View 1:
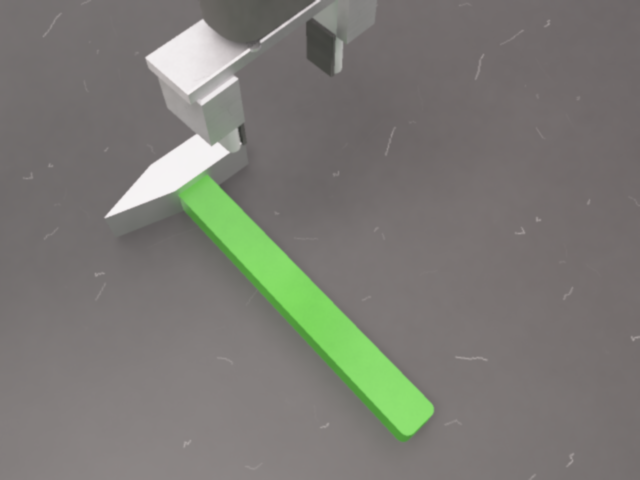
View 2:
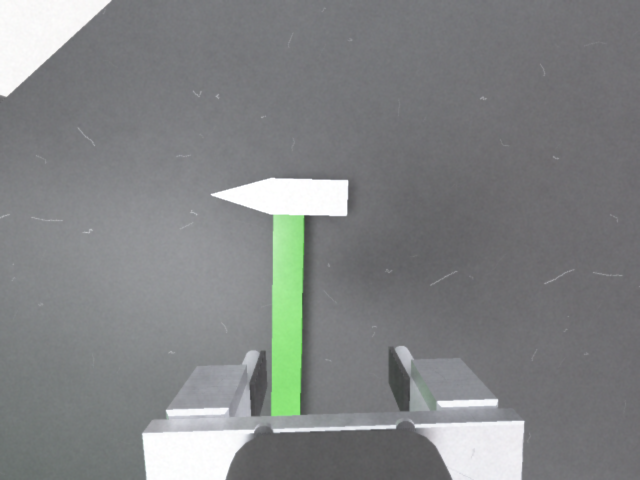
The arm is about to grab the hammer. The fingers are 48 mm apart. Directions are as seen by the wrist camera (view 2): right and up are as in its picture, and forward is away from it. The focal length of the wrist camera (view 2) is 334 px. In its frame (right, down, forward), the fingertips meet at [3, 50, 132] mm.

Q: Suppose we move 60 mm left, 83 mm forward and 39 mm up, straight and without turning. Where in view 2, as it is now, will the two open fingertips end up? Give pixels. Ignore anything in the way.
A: [194, 257] and [269, 255]

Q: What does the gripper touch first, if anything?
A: Nothing
